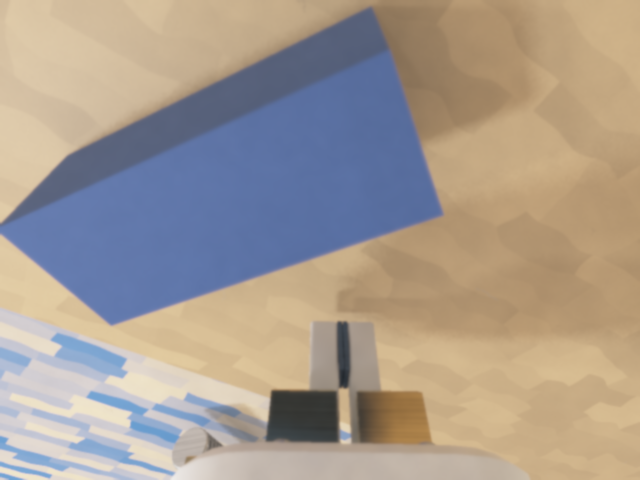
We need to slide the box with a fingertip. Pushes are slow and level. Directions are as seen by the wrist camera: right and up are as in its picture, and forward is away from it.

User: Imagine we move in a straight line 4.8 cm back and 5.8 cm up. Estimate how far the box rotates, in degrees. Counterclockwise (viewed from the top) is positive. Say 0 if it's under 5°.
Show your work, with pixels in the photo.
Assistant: The push goes from [341, 331] to [351, 140].
In the photo, it goes mostly up.
The center of mass is at [228, 181]. Projected to the push's height, it's at [232, 170].
The push's line passes right of the center of mass.
Pushing up, right of the center of mass, turns it counterclockwise.
Answer: 28

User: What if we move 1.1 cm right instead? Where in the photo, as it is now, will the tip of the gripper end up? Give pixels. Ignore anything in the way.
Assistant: [370, 331]

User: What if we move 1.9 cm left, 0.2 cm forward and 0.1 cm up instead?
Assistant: [288, 326]

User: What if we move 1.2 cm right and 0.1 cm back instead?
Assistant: [373, 332]
